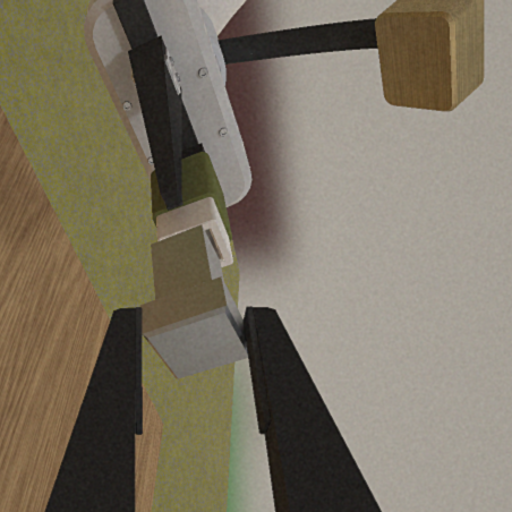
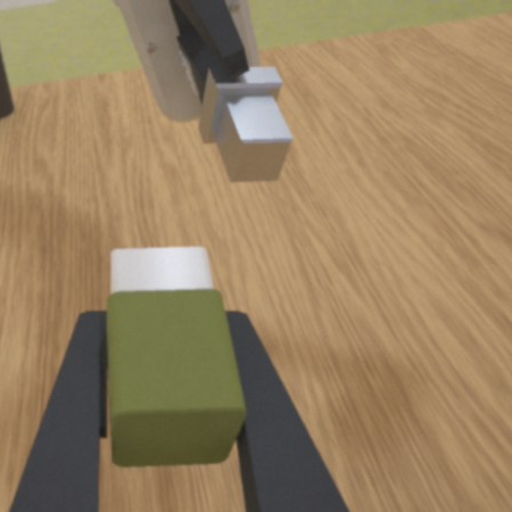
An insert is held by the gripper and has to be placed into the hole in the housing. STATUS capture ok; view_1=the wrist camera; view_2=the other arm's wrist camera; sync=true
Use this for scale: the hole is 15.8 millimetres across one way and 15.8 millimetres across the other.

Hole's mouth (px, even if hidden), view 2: (155,279)
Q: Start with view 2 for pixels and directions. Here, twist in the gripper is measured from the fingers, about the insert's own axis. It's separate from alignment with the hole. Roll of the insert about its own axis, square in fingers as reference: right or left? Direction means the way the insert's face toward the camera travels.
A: Right
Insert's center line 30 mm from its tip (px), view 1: (197,330)
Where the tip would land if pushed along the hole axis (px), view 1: (177,174)
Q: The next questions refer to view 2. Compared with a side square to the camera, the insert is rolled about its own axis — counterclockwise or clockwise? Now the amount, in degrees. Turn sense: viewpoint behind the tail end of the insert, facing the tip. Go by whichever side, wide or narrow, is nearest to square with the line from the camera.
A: Counterclockwise, 31.2 deg
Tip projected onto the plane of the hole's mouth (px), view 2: (293,261)
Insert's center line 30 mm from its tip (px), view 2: (237,106)
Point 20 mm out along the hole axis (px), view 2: (149,226)
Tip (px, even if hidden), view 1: (185,250)
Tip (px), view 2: (261,162)
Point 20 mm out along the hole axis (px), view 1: (200,287)
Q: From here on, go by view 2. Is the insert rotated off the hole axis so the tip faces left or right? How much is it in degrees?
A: Right, 3.0 deg
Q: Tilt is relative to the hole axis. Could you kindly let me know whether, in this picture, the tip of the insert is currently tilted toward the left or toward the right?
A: The tip is tilted toward the right.
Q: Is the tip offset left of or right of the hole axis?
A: Right
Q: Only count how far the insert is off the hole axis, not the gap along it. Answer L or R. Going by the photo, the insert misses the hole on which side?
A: R
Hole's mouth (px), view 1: (196,252)
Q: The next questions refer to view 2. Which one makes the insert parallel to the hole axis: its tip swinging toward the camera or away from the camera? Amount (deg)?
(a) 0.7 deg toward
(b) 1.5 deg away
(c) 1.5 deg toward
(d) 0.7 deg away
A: c
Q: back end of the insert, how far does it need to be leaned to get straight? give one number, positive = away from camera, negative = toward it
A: +1.5°
